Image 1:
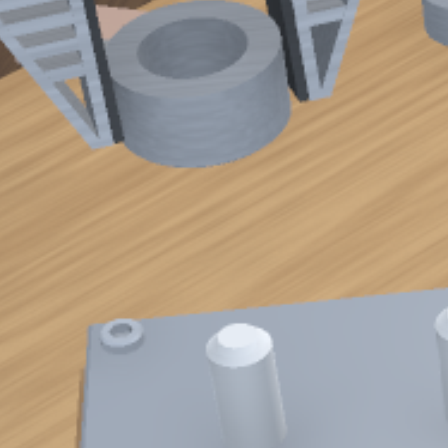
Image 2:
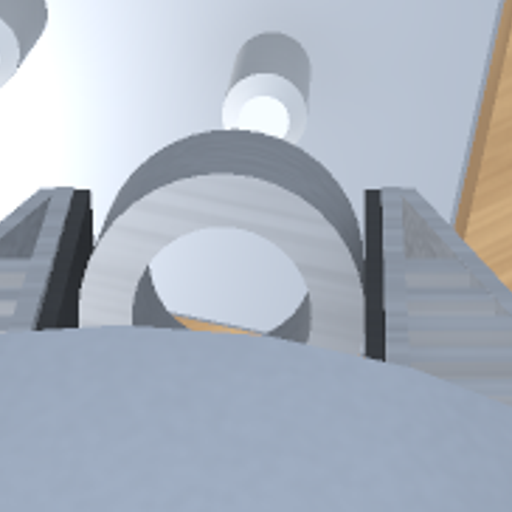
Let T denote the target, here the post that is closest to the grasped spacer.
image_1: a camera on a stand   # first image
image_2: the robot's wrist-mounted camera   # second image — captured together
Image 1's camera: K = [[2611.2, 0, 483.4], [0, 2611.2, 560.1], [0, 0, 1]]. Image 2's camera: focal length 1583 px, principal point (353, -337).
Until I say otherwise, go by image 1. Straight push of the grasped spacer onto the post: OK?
Yes. It's lined up and straight, so guide it straight on.
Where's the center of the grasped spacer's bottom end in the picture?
(204, 118)
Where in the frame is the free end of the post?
(237, 335)
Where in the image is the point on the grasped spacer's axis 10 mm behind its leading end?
(192, 50)
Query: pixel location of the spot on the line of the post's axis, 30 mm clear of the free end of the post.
(204, 149)
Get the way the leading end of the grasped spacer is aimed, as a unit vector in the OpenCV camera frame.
[0.07, 0.72, 0.69]
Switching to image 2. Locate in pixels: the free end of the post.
(263, 121)
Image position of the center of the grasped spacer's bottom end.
(231, 258)
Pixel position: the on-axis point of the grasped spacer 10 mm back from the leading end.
(222, 313)
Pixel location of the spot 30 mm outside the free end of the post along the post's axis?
(244, 238)
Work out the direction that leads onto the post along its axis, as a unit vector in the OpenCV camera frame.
[0.00, -0.05, 1.00]
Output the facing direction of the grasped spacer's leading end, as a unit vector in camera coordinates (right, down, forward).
[0.00, -0.04, 1.00]
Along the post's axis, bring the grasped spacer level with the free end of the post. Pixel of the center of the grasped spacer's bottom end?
(257, 119)
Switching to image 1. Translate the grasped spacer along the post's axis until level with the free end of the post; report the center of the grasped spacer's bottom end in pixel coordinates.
(242, 335)
